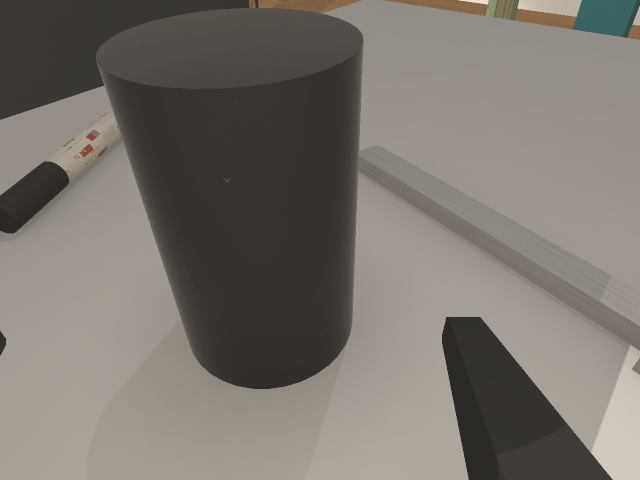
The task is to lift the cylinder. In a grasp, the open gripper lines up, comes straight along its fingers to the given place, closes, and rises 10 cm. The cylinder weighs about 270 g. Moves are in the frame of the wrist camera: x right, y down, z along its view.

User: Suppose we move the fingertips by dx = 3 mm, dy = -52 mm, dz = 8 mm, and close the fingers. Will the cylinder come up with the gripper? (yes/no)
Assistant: yes

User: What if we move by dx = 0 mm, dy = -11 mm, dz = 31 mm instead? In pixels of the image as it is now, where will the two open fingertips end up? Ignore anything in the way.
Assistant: (72, 273) and (415, 270)

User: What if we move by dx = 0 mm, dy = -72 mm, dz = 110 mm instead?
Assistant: (163, 132) and (379, 129)
